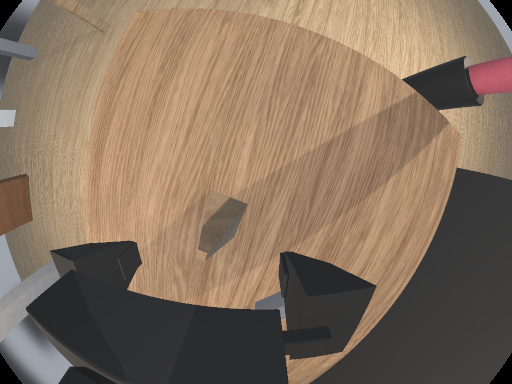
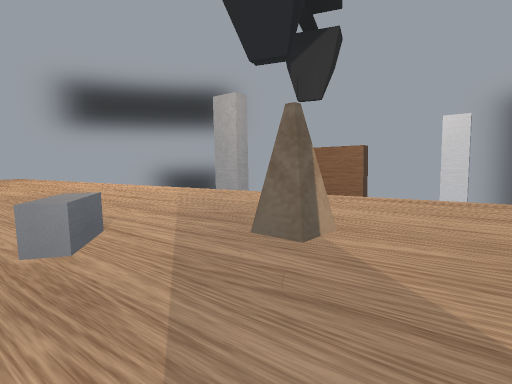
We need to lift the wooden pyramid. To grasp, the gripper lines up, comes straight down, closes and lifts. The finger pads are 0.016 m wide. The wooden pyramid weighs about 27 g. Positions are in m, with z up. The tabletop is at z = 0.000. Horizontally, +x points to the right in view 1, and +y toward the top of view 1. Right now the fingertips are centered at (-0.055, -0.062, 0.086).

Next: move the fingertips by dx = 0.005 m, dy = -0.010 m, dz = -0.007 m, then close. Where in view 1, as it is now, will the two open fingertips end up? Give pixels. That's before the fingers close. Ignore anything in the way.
(153, 262) and (285, 271)

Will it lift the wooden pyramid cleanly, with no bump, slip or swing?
No.

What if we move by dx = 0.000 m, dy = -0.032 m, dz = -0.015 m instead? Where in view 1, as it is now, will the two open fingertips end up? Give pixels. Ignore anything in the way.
(160, 278) and (274, 287)

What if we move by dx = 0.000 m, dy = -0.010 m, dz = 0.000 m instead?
(143, 265) and (278, 277)
